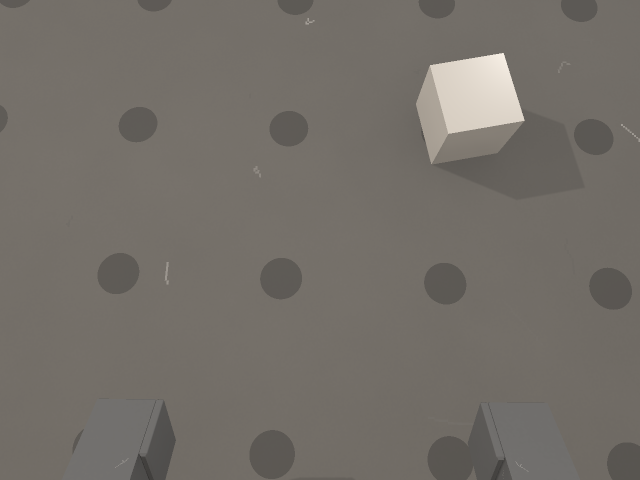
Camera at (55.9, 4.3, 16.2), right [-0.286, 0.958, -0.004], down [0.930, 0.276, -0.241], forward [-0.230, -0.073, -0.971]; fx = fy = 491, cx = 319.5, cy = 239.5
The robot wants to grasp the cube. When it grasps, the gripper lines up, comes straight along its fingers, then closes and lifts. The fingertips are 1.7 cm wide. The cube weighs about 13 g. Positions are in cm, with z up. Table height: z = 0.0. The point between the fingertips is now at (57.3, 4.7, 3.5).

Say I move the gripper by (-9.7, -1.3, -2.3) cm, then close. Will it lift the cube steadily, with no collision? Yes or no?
No
